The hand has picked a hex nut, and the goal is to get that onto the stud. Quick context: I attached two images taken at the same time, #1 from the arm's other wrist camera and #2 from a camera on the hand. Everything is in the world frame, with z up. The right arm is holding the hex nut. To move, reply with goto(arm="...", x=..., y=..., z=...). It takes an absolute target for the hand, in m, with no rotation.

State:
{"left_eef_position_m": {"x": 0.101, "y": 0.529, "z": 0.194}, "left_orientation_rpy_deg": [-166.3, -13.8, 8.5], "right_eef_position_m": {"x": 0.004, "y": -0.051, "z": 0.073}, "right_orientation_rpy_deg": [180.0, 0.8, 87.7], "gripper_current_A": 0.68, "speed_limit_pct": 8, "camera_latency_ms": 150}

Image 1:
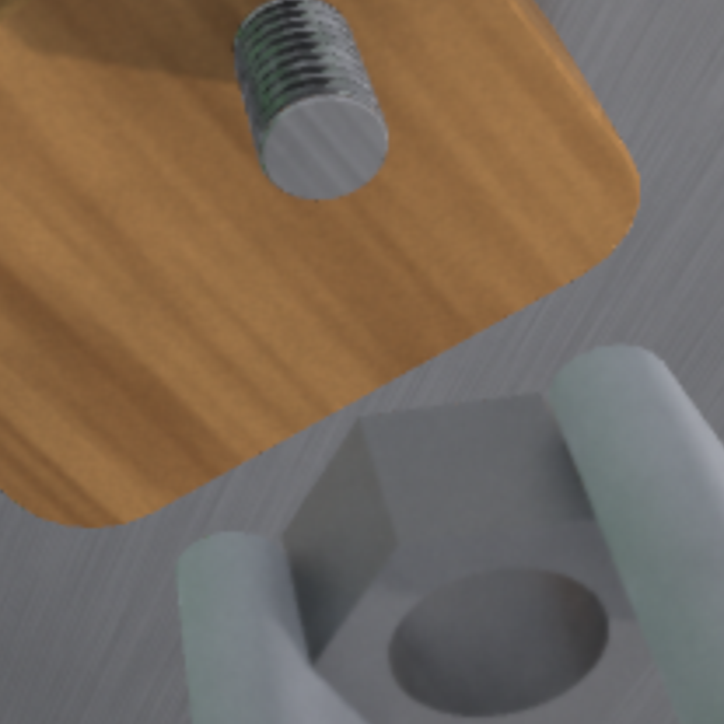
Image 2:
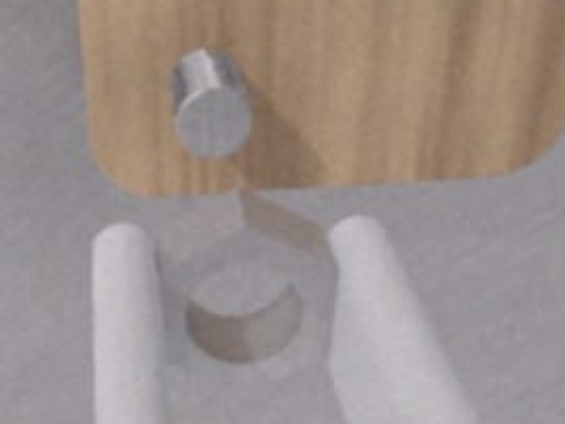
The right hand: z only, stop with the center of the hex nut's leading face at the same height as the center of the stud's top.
goto(arm="right", x=0.004, y=-0.051, z=0.038)
